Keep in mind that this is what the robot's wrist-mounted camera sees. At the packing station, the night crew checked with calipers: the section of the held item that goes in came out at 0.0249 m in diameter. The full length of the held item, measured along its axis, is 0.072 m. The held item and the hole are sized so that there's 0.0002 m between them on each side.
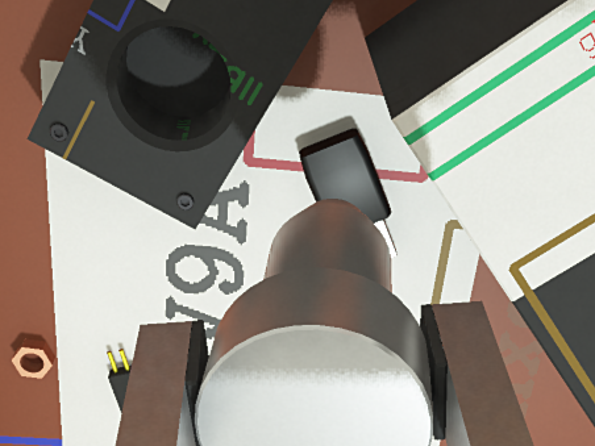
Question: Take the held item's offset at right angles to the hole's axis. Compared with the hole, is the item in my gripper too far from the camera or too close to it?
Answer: It's too far from the camera.
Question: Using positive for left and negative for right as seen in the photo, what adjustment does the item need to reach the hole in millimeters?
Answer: +36.3 mm
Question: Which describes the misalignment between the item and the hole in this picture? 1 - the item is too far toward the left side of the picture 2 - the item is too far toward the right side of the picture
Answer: 2
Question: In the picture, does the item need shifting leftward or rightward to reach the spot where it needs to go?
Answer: It needs shifting leftward.
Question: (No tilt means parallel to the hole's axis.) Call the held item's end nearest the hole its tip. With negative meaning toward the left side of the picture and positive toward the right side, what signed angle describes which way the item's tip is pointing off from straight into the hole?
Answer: +5°
